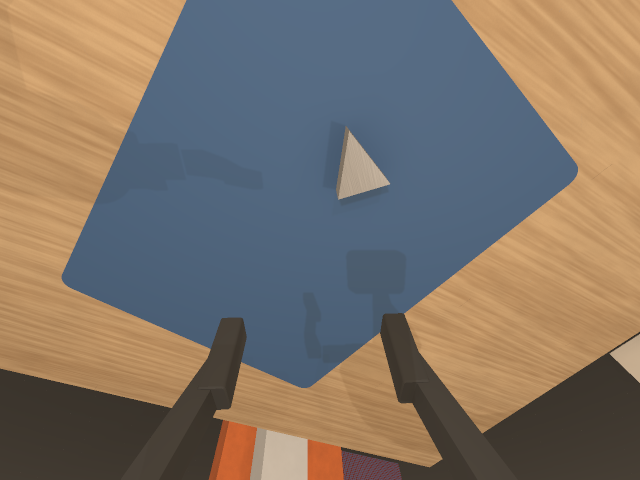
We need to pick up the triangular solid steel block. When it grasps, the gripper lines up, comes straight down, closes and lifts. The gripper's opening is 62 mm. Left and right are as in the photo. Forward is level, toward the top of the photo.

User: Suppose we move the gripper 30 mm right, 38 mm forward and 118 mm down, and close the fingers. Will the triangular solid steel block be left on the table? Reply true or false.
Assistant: true

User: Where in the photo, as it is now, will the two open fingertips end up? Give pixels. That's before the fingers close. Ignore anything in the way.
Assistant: (309, 167) and (393, 165)

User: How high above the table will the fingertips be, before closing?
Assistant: 24 mm

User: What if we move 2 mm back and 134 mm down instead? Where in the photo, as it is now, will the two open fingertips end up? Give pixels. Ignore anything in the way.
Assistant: (275, 207) and (347, 206)

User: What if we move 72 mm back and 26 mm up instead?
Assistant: (254, 466) and (376, 462)

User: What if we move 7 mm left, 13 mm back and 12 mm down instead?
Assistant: (239, 327) and (360, 324)

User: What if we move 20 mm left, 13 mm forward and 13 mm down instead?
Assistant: (204, 287) and (337, 284)

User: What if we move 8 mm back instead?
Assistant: (247, 339) and (379, 335)

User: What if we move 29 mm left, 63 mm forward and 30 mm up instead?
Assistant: (71, 246) and (319, 241)
